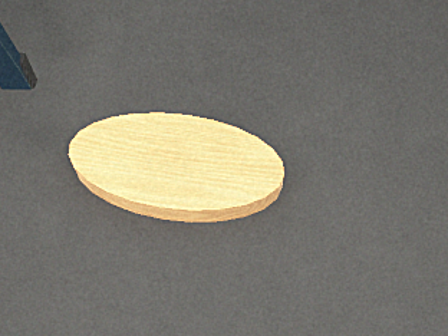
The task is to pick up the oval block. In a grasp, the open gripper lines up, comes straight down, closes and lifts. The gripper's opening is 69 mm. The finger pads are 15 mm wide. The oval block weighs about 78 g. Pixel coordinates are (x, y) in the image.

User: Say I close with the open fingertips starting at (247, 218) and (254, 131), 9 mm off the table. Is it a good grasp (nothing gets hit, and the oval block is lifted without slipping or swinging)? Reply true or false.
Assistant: true
